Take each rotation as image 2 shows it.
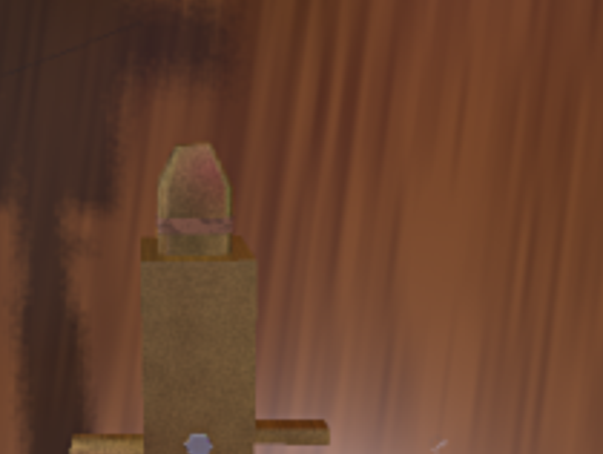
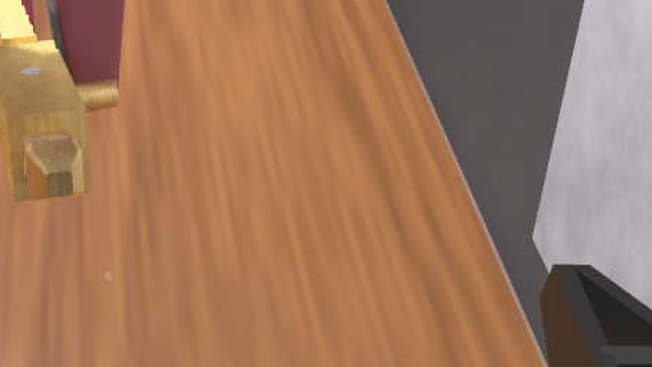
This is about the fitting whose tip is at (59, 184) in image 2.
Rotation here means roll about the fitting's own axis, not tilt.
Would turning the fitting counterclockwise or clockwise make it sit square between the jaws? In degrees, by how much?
counterclockwise, 4.5°
